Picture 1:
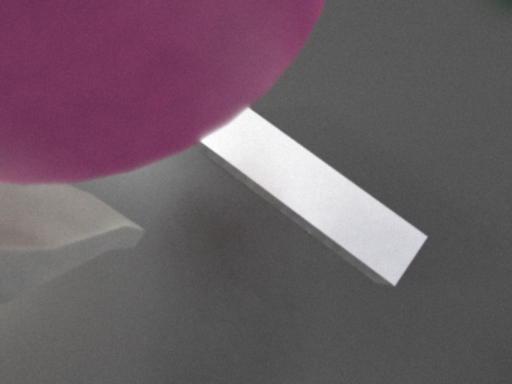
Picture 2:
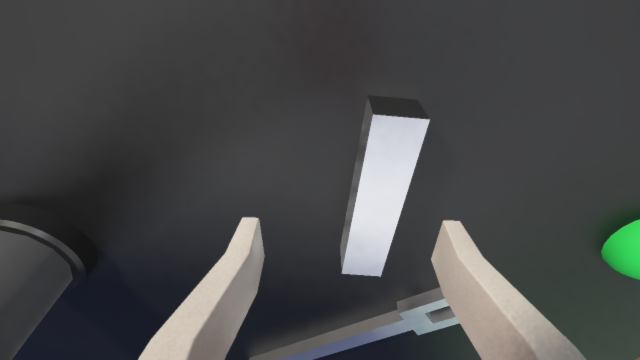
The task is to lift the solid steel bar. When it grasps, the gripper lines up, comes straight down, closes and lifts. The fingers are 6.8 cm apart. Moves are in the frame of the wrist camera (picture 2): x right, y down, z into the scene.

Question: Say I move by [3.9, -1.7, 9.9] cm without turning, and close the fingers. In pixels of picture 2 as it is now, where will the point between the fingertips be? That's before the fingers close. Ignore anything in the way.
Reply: [391, 189]

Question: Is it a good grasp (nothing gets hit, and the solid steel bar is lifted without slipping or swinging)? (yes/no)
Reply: yes
